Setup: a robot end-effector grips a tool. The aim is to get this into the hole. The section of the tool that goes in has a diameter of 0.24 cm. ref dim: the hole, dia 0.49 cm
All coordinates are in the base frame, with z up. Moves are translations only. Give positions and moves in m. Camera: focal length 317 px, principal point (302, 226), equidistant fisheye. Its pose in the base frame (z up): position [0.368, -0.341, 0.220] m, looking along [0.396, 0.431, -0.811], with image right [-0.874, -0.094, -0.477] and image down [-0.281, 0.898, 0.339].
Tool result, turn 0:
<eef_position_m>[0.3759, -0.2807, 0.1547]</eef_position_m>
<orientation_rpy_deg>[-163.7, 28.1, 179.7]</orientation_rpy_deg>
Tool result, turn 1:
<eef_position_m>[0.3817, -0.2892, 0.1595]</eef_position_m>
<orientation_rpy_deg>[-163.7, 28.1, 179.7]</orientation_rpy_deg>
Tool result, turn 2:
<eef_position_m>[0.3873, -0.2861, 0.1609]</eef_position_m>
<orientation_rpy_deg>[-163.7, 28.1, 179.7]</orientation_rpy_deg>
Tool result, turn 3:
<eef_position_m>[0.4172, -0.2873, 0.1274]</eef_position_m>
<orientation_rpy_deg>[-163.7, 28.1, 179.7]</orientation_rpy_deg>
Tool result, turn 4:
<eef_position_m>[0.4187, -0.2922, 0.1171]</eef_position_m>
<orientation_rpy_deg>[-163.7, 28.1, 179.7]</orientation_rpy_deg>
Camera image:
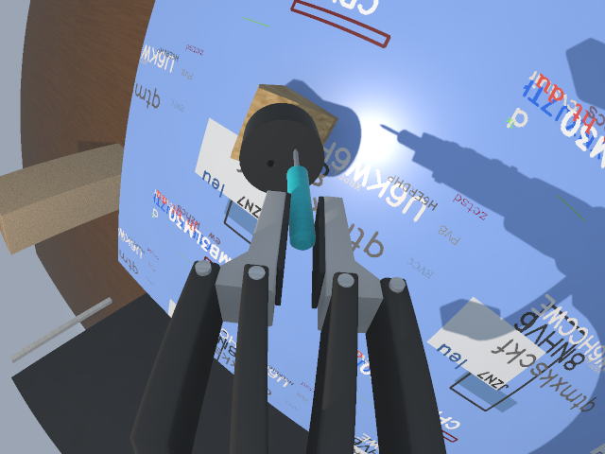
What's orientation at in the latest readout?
[-163.7, 28.1, 179.7]
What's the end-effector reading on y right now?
-0.2922
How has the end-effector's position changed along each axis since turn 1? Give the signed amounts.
[0.0370, -0.0030, -0.0424]
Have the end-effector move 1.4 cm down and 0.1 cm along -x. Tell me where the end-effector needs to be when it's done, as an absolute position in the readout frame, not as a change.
[0.4177, -0.2922, 0.1031]
